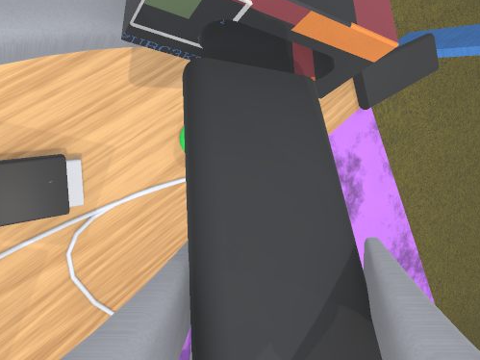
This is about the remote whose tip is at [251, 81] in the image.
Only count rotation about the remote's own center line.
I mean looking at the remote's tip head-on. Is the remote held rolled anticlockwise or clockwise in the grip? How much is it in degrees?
anticlockwise, 26°
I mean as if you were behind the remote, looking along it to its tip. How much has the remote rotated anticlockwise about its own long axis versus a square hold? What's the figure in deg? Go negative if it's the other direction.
-26
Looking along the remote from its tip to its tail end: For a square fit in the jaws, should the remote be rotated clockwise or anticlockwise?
clockwise
